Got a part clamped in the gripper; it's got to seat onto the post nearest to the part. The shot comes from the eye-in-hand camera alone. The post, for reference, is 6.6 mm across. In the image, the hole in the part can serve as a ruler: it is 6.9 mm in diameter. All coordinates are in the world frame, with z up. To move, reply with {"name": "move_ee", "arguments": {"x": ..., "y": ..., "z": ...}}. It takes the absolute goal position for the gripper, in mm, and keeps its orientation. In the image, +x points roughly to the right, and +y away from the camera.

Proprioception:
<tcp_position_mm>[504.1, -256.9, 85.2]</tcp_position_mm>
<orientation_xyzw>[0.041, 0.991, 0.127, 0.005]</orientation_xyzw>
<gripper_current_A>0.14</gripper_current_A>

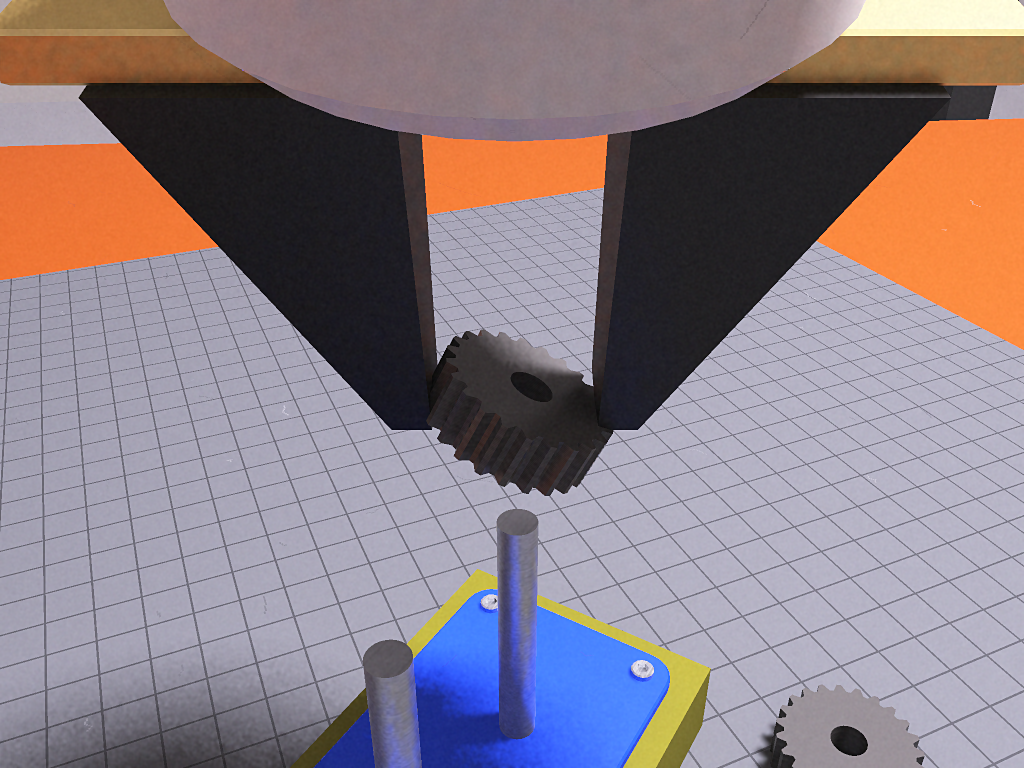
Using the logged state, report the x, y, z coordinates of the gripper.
[504.1, -256.9, 85.2]
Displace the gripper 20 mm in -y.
{"name": "move_ee", "arguments": {"x": 504.1, "y": -276.9, "z": 85.2}}
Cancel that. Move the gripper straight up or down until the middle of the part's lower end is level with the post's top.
{"name": "move_ee", "arguments": {"x": 504.1, "y": -256.9, "z": 69.9}}
